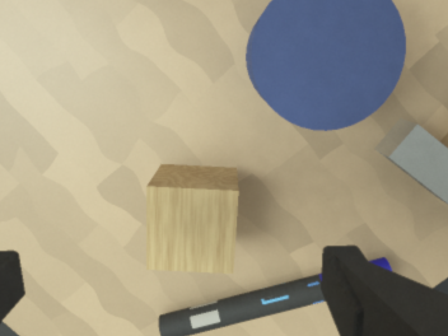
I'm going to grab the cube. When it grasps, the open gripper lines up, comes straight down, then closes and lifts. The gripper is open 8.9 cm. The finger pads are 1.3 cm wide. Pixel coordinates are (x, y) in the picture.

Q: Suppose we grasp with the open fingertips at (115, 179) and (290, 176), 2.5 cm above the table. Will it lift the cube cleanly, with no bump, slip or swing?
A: Yes.
